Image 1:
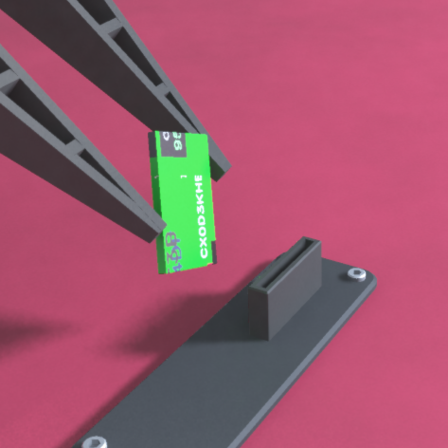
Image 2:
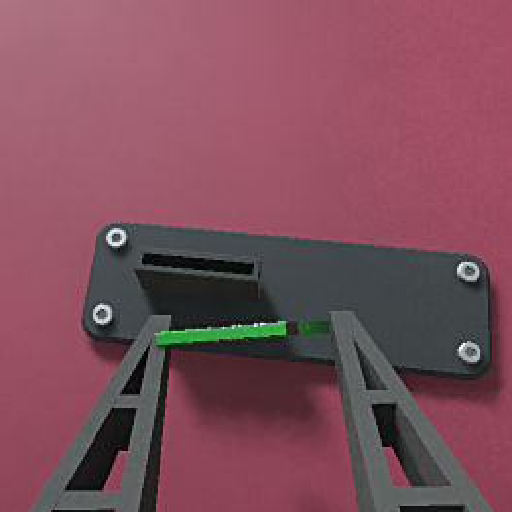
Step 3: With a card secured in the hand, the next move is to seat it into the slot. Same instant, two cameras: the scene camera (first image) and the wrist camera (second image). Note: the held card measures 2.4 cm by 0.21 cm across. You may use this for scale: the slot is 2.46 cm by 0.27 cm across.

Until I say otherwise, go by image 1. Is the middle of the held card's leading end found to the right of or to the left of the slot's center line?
left

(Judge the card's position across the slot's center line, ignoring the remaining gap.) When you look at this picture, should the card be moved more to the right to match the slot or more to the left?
right

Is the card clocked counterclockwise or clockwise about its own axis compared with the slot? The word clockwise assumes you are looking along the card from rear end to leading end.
counterclockwise

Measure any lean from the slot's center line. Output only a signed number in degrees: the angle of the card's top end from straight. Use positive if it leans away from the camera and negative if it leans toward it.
28

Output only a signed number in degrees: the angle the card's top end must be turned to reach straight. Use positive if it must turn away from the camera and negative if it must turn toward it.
-28

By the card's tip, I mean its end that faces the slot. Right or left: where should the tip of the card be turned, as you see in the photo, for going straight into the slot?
left

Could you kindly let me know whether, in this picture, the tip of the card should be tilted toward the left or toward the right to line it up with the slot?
The tip should be tilted toward the left.

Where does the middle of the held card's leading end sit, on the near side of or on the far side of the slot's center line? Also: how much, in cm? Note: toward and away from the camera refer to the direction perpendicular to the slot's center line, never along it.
0.90 cm to the near side

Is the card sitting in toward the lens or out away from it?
in
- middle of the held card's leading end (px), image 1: (189, 268)
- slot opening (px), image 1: (286, 262)
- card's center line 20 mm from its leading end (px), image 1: (182, 183)
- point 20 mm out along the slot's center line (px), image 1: (285, 190)
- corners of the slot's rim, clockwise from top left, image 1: (255, 285), (305, 238), (314, 241), (265, 288)
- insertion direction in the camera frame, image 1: [-0.01, 0.91, 0.41]
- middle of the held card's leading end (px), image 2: (286, 331)
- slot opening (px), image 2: (197, 263)
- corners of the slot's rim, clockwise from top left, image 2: (143, 252), (254, 263), (252, 275), (141, 264)
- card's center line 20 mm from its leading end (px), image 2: (246, 332)
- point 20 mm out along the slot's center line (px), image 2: (191, 227)
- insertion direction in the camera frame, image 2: [0.04, 0.39, 0.92]
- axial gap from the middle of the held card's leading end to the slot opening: 0.52 cm
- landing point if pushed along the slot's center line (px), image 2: (284, 337)
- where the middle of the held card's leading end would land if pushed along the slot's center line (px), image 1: (190, 287)

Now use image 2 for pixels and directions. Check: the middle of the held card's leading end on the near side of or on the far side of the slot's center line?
near side

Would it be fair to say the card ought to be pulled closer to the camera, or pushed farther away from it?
pushed
